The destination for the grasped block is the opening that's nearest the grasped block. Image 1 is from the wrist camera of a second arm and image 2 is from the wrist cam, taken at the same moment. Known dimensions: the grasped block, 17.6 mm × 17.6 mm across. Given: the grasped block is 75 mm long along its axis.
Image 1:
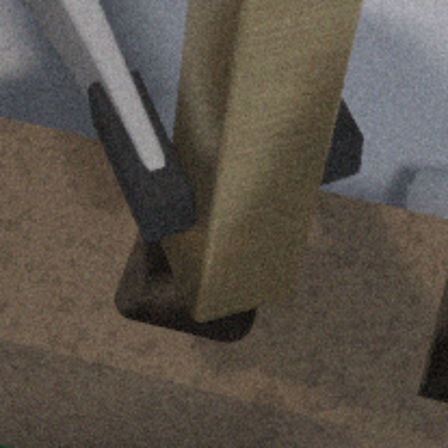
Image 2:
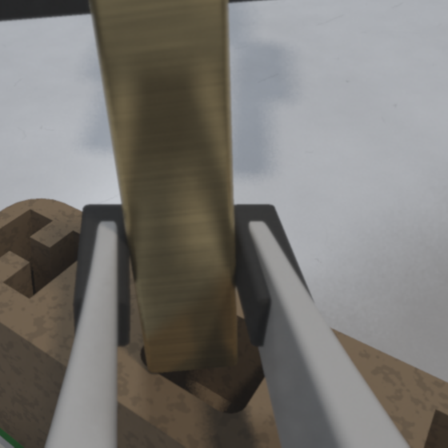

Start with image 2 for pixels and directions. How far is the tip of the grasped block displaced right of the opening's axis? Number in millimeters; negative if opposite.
-5

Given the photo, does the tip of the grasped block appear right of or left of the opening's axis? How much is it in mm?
Left, 5 mm

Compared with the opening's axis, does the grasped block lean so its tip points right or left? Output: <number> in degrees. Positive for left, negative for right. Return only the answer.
-7

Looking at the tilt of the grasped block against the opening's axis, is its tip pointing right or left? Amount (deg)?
Right, 7°

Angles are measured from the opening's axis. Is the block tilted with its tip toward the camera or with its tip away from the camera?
It's tilted 3° with its tip away from the camera.

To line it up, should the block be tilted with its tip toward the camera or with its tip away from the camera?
Tilt it 3° with its tip toward the camera.

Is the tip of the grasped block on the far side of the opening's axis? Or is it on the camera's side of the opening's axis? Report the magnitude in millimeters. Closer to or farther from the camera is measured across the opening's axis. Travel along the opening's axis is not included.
Far side, 1 mm

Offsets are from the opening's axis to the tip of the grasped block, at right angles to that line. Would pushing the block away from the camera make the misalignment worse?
Yes
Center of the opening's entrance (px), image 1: (196, 271)
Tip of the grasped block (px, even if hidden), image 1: (226, 269)
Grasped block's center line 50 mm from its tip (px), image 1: (262, 62)
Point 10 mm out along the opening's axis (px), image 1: (194, 239)
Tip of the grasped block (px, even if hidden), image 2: (188, 335)
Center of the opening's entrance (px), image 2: (211, 349)
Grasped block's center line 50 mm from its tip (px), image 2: (168, 123)
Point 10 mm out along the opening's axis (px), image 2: (215, 313)
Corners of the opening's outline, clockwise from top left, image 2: (191, 292), (288, 340), (236, 421), (132, 357)
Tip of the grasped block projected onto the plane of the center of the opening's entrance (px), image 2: (188, 340)
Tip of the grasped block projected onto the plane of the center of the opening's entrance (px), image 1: (226, 274)
